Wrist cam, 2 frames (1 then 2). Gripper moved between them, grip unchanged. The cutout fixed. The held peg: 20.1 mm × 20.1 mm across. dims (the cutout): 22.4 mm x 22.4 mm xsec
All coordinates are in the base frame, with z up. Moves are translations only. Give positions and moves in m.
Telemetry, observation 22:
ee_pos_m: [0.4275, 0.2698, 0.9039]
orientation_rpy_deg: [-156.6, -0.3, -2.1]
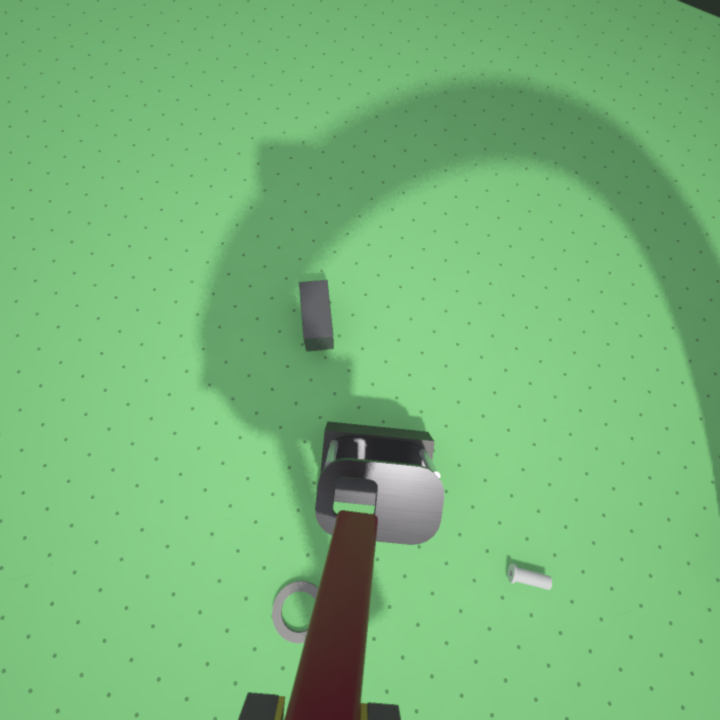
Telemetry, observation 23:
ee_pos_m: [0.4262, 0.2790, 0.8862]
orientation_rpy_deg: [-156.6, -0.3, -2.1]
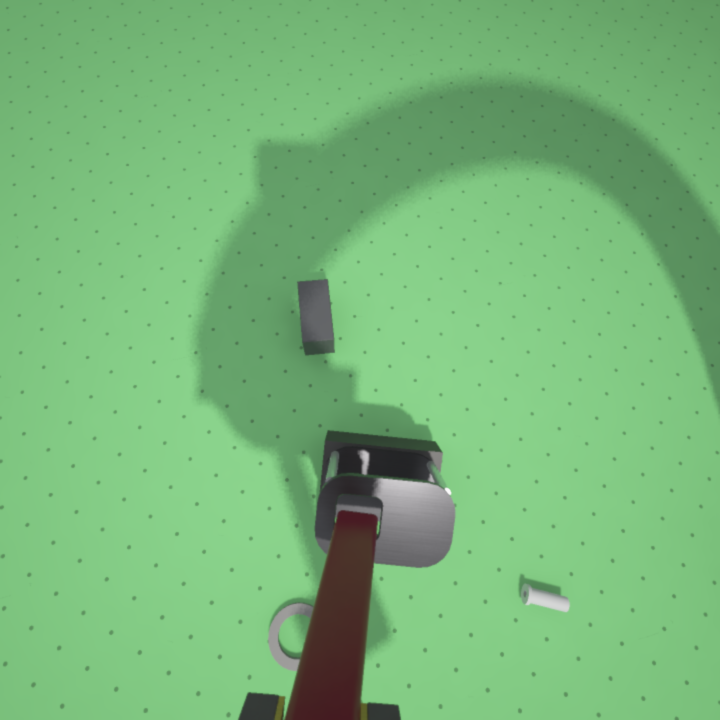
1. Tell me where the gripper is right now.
[0.4262, 0.2790, 0.8862]

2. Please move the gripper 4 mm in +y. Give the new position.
[0.4262, 0.2830, 0.8862]
